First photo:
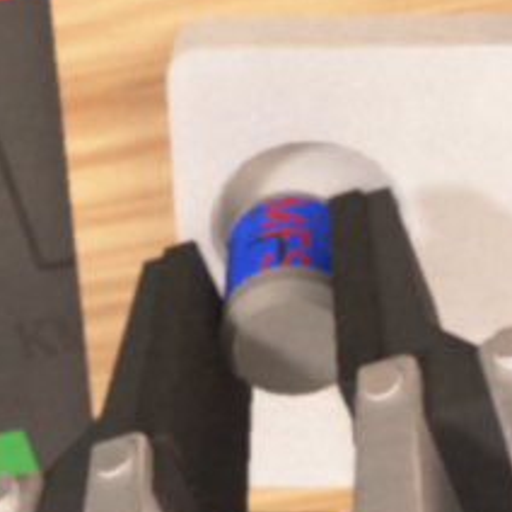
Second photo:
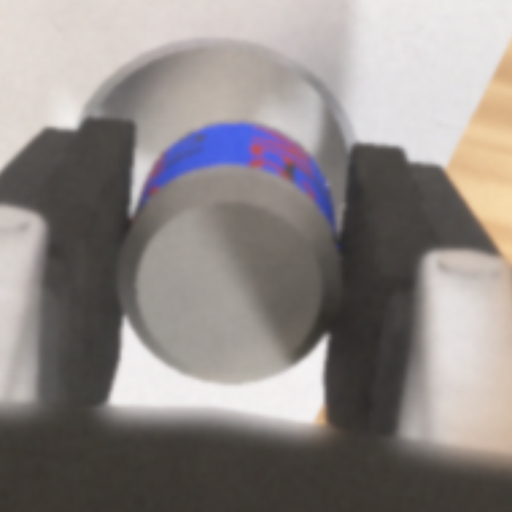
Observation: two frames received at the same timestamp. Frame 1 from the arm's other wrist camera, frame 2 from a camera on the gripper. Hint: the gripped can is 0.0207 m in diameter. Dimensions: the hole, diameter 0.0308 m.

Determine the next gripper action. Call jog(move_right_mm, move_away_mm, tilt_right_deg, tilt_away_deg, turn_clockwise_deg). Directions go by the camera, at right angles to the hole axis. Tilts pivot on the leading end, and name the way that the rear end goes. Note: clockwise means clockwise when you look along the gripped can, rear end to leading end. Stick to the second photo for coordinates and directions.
jog(-2.8, -1.3, 1, 0, 0)
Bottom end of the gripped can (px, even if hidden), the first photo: (291, 237)
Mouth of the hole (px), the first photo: (310, 227)
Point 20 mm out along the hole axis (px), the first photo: (311, 314)
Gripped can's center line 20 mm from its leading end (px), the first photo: (292, 325)
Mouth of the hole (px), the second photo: (213, 187)
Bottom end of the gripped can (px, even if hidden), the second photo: (236, 208)
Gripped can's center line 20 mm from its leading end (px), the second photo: (230, 272)
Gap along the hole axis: 3 mm
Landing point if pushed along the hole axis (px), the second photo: (237, 201)
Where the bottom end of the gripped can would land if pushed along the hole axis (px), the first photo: (292, 226)
